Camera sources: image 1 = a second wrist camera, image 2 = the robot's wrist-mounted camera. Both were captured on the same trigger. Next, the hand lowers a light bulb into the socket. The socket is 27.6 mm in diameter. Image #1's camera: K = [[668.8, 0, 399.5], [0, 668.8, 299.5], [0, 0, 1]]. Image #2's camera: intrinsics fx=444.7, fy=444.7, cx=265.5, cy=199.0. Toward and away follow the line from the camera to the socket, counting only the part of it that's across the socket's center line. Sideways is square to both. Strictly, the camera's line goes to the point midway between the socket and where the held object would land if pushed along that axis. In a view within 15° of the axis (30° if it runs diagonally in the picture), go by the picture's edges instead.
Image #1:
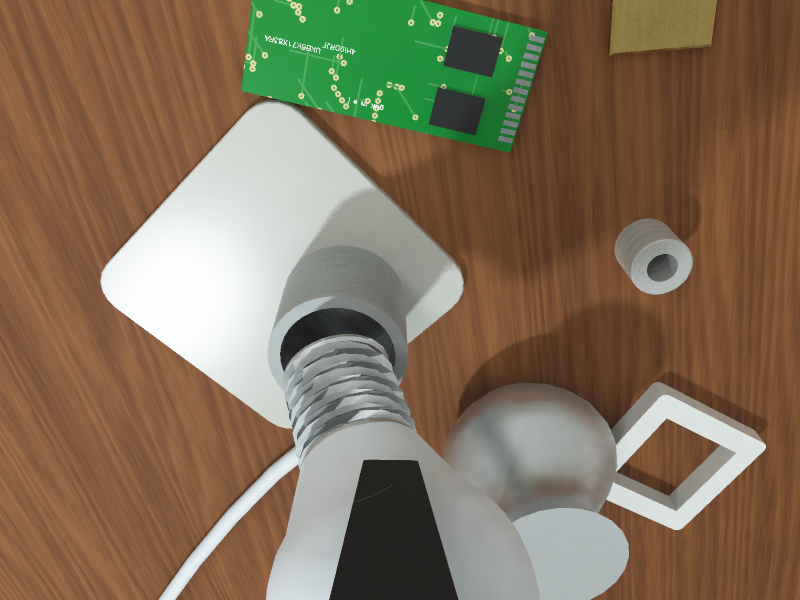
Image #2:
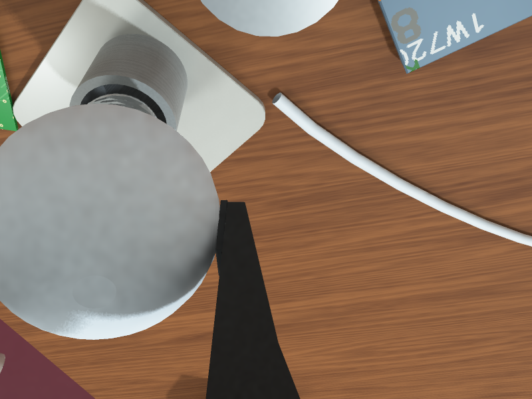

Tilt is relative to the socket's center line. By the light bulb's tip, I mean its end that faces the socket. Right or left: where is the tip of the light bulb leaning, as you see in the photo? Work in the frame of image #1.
left

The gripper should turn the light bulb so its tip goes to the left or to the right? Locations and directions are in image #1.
So the tip goes to the right.

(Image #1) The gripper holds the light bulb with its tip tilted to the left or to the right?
The tip is tilted to the left.

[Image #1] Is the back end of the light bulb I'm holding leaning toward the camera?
No.
